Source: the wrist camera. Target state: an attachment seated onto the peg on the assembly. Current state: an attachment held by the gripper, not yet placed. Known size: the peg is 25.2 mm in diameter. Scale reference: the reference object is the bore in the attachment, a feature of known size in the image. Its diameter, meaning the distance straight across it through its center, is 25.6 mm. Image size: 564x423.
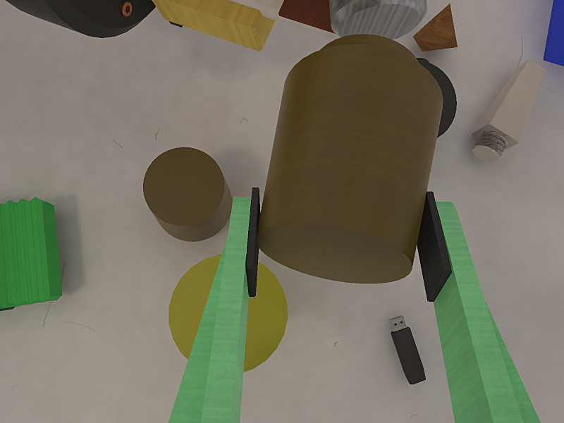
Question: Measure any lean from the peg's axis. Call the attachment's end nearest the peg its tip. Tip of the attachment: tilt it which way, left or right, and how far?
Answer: 11° to the left
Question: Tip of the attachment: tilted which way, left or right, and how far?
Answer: 11° to the right
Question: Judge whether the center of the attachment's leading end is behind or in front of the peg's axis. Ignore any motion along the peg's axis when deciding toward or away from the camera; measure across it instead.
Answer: behind
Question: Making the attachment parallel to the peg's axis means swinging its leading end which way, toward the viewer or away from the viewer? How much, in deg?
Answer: toward, 22°
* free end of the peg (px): (378, 26)
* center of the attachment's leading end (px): (365, 75)
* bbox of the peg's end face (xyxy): [338, 4, 419, 44]
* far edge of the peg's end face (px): (379, 43)
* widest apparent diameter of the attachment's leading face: 110 px
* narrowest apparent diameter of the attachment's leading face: 77 px
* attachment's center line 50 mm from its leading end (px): (333, 243)
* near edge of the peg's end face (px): (377, 5)
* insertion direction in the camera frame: [-0.06, -0.99, 0.09]
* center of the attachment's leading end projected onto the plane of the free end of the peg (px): (361, 33)
